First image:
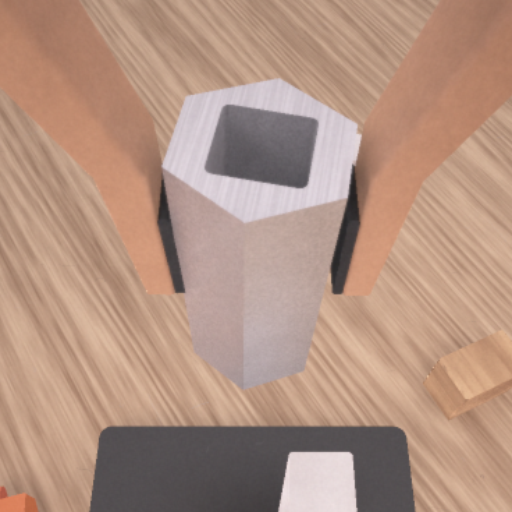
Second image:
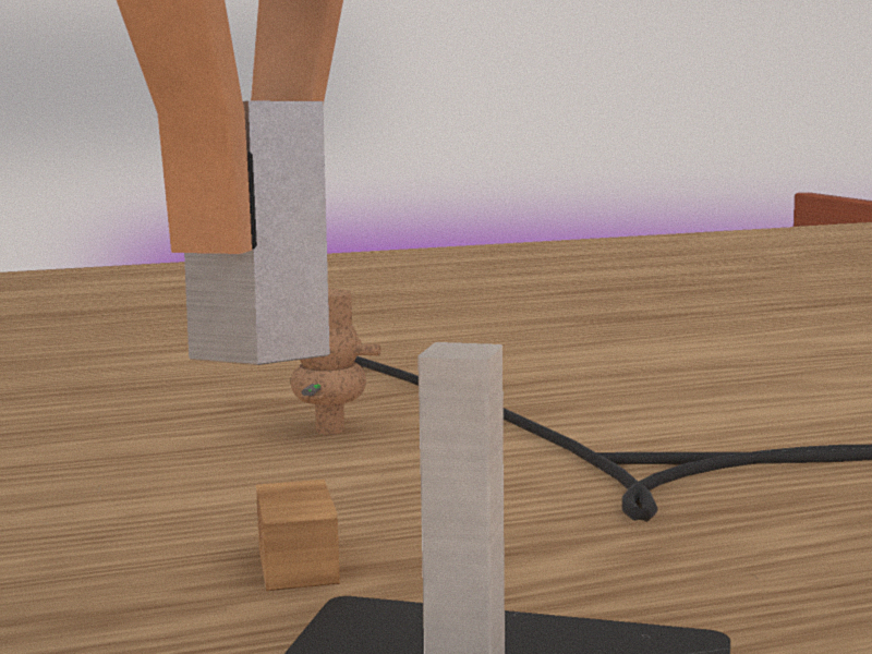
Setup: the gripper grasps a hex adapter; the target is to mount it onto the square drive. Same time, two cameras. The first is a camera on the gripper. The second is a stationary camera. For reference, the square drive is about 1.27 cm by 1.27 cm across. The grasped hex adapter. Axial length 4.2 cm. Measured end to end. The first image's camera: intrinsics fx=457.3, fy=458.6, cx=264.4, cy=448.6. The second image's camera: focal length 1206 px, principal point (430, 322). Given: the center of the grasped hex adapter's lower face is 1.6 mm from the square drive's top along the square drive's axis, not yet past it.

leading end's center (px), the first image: (254, 335)
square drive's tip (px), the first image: (322, 482)
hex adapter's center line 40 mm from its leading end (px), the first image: (262, 160)
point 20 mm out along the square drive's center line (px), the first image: (338, 446)
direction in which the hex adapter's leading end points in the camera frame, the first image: [-0.05, 0.35, 0.94]
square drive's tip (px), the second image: (460, 350)
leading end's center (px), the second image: (261, 350)
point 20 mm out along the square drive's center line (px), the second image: (459, 238)
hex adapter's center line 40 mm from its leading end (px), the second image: (253, 116)
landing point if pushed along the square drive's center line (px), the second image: (261, 359)
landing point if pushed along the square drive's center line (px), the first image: (254, 340)
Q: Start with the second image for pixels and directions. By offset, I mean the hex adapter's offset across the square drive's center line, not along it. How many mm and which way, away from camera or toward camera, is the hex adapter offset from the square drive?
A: 2 mm toward the camera.
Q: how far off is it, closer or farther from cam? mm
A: closer, 2 mm
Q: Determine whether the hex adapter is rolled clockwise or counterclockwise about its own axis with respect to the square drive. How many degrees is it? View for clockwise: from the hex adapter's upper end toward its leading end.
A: clockwise, 10°
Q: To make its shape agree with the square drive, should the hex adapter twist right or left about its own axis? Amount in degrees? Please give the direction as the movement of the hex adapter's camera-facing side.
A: right, 10°
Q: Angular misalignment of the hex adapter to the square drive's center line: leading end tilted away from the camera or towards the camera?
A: towards
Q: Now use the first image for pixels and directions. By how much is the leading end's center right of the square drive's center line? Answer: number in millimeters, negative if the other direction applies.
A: -17
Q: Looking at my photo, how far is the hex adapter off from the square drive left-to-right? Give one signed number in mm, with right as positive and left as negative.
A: -17 mm
